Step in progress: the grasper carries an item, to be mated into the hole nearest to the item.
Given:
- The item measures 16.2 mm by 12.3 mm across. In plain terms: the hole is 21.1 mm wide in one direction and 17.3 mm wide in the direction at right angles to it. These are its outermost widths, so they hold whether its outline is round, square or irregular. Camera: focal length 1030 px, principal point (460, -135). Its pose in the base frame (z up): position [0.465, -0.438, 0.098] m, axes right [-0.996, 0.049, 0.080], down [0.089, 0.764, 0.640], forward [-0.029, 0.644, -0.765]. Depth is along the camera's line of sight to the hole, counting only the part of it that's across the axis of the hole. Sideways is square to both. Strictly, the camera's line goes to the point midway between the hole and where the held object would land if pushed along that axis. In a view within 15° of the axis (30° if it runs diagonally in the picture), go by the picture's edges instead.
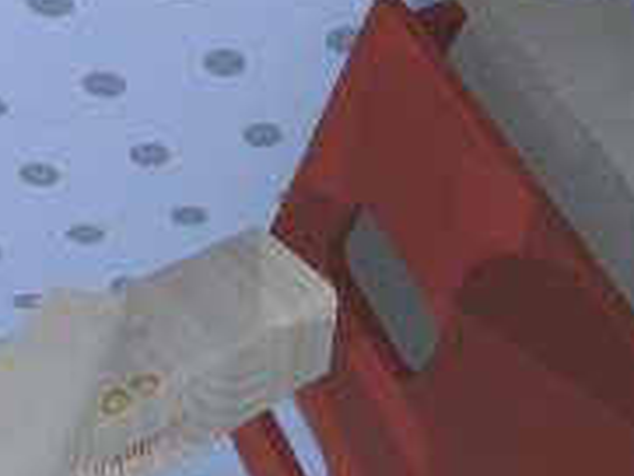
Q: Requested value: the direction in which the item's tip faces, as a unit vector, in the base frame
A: [-0.70, 0.42, -0.58]

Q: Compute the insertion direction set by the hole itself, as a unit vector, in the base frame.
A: [-0.78, 0.33, -0.53]

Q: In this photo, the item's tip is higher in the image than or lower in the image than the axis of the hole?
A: Higher

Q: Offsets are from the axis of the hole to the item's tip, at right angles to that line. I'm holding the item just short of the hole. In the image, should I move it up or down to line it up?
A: down

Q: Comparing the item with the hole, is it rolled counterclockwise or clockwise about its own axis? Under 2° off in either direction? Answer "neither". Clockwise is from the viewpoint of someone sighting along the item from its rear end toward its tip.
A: Counterclockwise

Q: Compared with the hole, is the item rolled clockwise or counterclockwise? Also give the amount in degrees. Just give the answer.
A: Counterclockwise, 24.2°

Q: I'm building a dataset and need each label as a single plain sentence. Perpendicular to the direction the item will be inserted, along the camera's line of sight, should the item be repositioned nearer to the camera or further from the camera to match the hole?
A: It should be repositioned further from the camera.

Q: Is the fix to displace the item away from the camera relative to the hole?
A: Yes

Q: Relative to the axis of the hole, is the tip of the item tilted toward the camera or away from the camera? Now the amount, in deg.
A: Away, 7.1°

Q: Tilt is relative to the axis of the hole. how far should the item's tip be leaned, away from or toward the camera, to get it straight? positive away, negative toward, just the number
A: -7.1°
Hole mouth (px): (379, 291)
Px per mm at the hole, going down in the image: 8.2
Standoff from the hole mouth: 13.0 mm
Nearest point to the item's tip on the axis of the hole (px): (293, 337)
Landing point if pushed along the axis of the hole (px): (381, 251)
